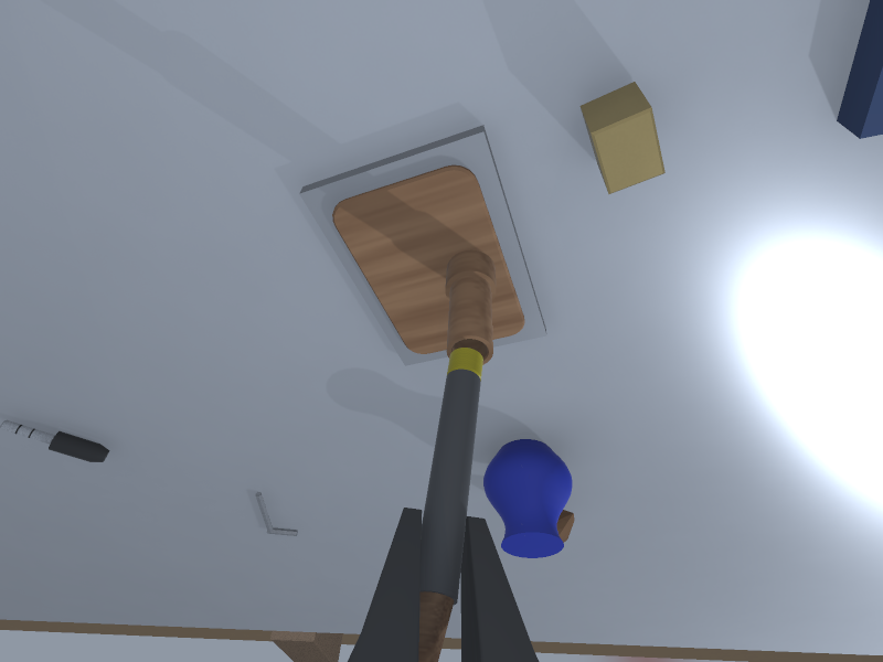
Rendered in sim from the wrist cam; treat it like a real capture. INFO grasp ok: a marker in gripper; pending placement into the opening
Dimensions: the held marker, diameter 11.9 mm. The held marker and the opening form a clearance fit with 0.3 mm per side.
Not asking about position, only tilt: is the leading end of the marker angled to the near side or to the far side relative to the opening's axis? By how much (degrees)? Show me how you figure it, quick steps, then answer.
If it were straight, the marker would be seen about 47° from end-on
It's seen about 50° from end-on
Its back end leans 50 - 47 = 3° to the far side, so its leading end points to the near side
Final answer: near side, 3°
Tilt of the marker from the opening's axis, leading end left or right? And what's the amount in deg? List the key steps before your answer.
Leading end at [466, 356]
50 mm back along its center line: [448, 487]
If it were straight, that would be at [464, 485]
The difference has a component of 15.6 px left
At about 3.49 px/mm, that's 15.6 / 3.49 = 4.5 mm
Its back end leans asin(4.5 / 50) = 5° that way, so its leading end points right
Final answer: right, 5°
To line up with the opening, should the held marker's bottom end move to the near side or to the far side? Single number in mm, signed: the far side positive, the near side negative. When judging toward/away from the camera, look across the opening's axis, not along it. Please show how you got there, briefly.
Leading end at [466, 356], opening at [469, 352]
Gap along the axis ≈ 1.6 mm
Pushed straight in, it lands at [466, 353]
Its miss has a component of 1.3 px to the far side
Scale that way ≈ 1.91 px/mm
Offset = 1.3 / 1.91 = 0.7 mm
Final answer: -0.7
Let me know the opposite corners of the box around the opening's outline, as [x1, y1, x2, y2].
[452, 339, 487, 363]
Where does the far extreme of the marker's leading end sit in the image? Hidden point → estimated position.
[466, 365]
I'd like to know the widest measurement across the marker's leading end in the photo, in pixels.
28 px
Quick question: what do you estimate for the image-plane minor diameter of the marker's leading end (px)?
18 px
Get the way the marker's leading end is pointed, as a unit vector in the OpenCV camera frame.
[0.14, -0.72, 0.68]
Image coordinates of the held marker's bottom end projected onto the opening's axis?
[469, 355]
